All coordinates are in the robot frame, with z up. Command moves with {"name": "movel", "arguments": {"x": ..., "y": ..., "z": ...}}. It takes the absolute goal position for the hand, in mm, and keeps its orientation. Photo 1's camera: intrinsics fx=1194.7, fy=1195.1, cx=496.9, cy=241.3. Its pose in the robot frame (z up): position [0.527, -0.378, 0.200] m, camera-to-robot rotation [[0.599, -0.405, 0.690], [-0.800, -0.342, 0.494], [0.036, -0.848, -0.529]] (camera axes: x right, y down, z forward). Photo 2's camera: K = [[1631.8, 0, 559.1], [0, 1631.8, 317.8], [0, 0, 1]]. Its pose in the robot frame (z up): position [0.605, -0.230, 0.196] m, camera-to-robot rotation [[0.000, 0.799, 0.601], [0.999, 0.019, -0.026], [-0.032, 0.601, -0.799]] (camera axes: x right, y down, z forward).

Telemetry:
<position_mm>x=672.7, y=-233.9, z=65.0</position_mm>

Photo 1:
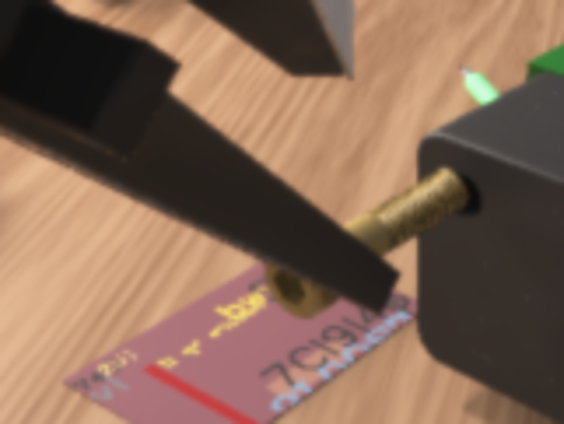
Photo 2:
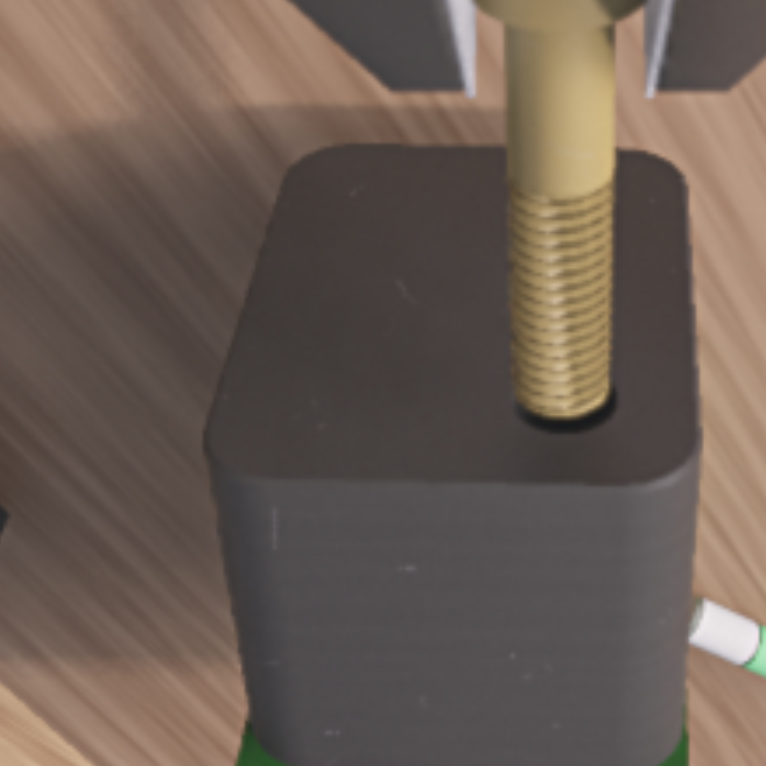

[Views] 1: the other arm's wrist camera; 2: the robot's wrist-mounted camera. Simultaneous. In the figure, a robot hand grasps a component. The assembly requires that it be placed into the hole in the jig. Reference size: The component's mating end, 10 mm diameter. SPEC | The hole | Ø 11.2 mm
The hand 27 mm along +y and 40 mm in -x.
{"name": "movel", "arguments": {"x": 632.7, "y": -206.9, "z": 65.0}}
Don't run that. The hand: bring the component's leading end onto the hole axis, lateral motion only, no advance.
{"name": "movel", "arguments": {"x": 672.7, "y": -233.6, "z": 61.0}}
